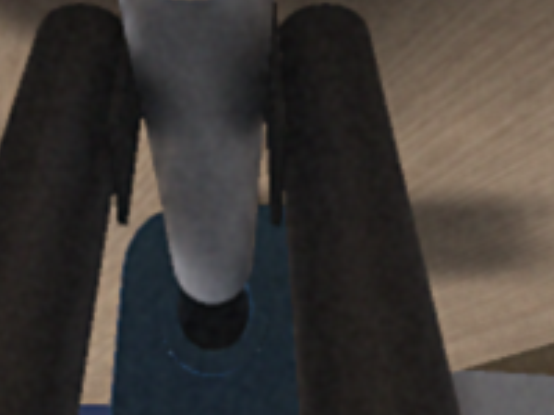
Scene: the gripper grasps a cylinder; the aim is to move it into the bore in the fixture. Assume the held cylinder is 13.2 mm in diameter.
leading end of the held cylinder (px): (213,257)
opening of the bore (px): (213,306)
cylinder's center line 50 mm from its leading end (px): (206,138)
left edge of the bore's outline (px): (177,306)
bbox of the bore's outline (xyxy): [177, 266, 249, 349]
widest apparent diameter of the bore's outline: 84 px
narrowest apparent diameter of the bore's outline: 73 px
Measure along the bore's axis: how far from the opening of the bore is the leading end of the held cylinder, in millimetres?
Unclear from nearly end-on: about 9 to 27 mm. A look from the side would help.
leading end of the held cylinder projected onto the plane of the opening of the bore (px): (215,293)
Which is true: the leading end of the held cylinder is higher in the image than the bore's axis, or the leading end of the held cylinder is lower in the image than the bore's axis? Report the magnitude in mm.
higher, 2 mm
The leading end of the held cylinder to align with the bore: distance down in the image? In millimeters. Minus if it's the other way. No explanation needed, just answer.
2
